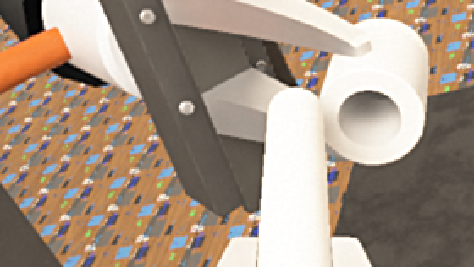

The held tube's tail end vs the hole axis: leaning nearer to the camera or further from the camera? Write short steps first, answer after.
Tip at [295, 113]
50 mm back along its center line: [295, 218]
If it were straight, that would be at [252, 234]
The difference has a component of 24.7 px nearer to the camera
At about 4.31 px/mm, that's 24.7 / 4.31 = 5.7 mm
Its tail end leans asin(5.7 / 50) = 7° that way, so its tip points further from the camera
Final answer: Nearer
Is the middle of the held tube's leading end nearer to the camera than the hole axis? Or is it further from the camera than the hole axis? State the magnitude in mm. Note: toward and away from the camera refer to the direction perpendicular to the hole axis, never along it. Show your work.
Tip at [295, 113], hole at [369, 118]
Gap along the axis ≈ 9.3 mm
Pushed straight in, it lands at [302, 96]
Its miss has a component of 3.2 px nearer to the camera
Scale that way ≈ 3.63 px/mm
Offset = 3.2 / 3.63 = 0.9 mm
Final answer: Nearer, 0.9 mm
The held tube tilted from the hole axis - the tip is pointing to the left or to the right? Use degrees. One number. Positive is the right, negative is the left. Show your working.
Tip at [295, 113]
50 mm back along its center line: [295, 218]
If it were straight, that would be at [252, 234]
The difference has a component of 37.0 px to the right
At about 5.34 px/mm, that's 37.0 / 5.34 = 6.9 mm
Its tail end leans asin(6.9 / 50) = 8° that way, so its tip points to the left
Final answer: -8
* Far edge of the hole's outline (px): [361, 145]
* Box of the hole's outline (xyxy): [337, 89, 401, 146]
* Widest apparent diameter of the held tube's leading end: 55 px
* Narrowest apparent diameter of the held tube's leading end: 50 px
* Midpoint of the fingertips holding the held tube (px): [294, 248]
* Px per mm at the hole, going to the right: 4.1
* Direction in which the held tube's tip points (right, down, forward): [-0.05, -0.45, 0.89]
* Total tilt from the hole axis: 10 degrees
